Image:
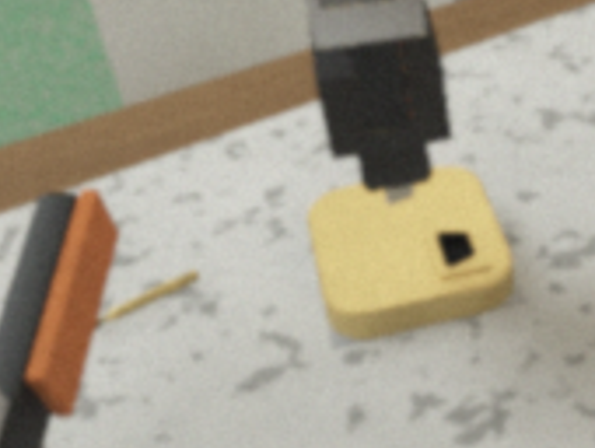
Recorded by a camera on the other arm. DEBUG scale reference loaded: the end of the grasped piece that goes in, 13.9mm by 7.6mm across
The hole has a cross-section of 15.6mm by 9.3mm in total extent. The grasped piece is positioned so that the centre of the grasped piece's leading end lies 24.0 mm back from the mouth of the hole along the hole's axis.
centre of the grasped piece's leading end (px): (398, 188)
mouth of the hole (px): (456, 246)
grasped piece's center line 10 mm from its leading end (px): (393, 156)
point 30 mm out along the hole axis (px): (444, 158)
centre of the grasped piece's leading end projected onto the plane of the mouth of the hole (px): (410, 257)
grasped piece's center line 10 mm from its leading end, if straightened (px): (393, 156)
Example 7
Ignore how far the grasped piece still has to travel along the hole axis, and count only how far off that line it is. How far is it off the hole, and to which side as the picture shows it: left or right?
12.6 mm to the left
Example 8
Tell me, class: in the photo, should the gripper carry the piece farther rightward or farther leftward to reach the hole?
It should carry it farther rightward.
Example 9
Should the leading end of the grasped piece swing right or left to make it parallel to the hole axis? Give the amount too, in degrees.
0 degrees
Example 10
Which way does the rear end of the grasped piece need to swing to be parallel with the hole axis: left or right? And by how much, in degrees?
0 degrees
